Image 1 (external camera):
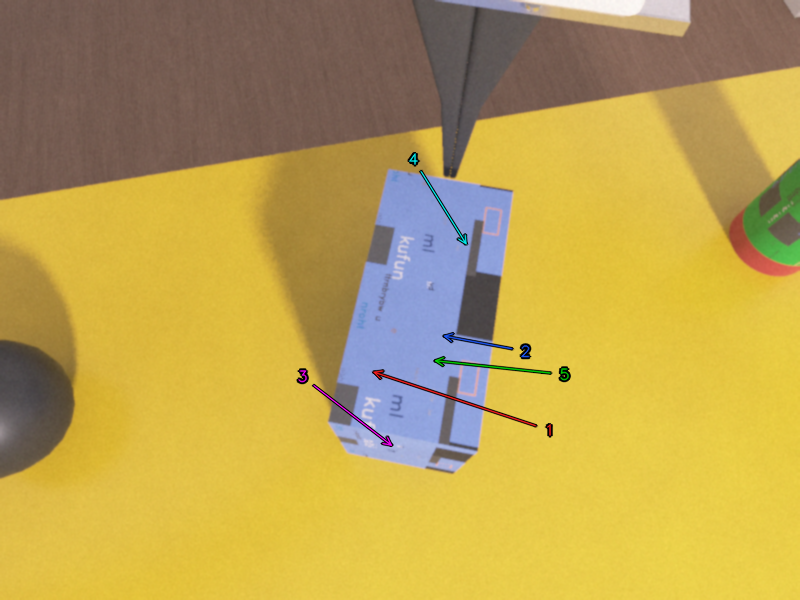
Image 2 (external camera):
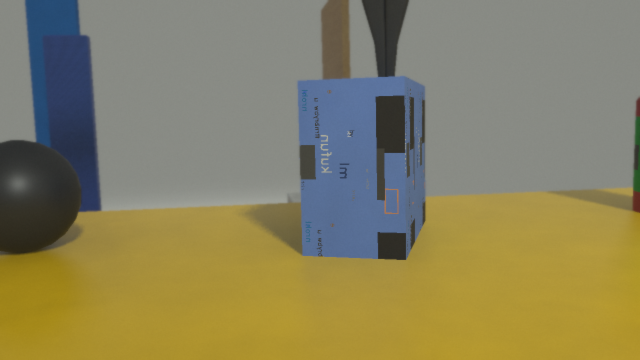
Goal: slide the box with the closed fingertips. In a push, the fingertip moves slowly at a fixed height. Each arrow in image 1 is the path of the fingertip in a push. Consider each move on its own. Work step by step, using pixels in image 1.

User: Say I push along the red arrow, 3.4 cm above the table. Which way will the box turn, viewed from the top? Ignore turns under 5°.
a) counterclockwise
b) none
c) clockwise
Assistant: Center of mass: (423, 333)
Path: (535, 425) to (374, 372)
Looking along the push, its line passes 2.3 cm left of the center of mass.
Pushing on the left turns it clockwise.
Answer: c

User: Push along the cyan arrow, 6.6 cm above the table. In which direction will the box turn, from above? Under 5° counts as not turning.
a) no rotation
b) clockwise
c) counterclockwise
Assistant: Center of mass: (423, 333)
Path: (420, 171) to (466, 243)
Looking along the push, its line passes 3.6 cm left of the center of mass.
Pushing on the left turns it clockwise.
Answer: b
